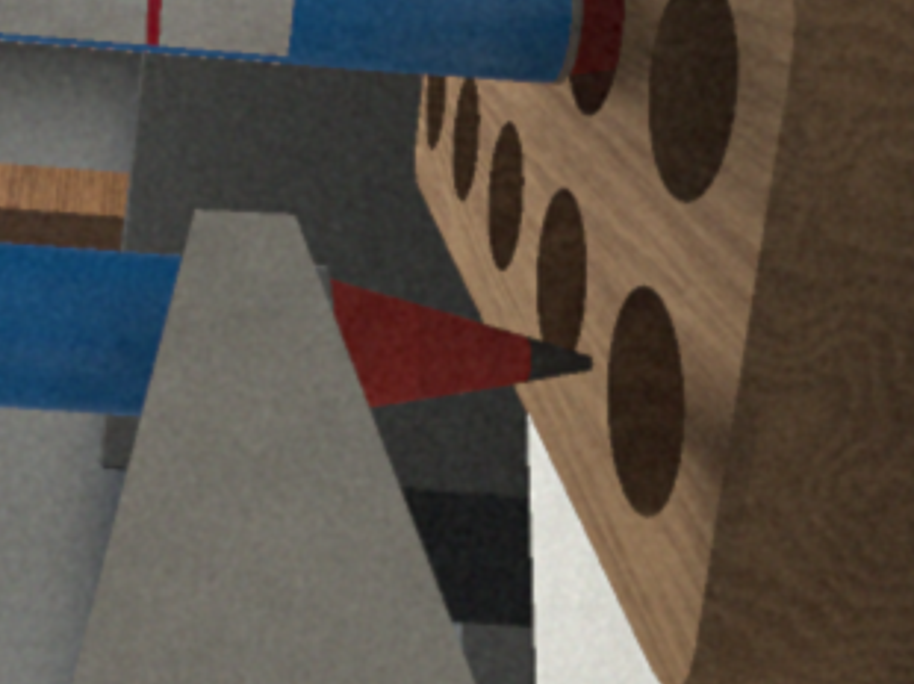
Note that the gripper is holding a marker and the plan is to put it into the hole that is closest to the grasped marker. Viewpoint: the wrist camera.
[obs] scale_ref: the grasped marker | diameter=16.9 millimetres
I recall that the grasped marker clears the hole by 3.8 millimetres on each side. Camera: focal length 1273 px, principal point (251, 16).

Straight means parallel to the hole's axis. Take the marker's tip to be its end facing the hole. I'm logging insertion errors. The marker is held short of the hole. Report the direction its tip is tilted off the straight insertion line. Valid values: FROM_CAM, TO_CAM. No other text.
FROM_CAM

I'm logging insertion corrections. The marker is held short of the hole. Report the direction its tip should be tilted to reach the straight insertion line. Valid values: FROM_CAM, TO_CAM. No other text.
TO_CAM

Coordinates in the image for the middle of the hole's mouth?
(642, 398)

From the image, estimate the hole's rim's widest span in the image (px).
233 px

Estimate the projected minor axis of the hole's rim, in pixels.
78 px

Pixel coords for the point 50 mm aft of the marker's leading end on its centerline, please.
(134, 333)

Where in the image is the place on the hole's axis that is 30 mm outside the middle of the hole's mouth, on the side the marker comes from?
(370, 379)

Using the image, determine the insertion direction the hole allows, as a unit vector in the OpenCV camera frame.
[1.00, 0.08, 0.03]

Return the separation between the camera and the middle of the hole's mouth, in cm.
15.2 cm

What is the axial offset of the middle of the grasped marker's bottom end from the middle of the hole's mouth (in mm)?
5.9 mm

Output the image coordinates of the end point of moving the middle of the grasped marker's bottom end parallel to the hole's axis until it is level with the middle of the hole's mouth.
(643, 367)

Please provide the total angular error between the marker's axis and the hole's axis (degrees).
2°
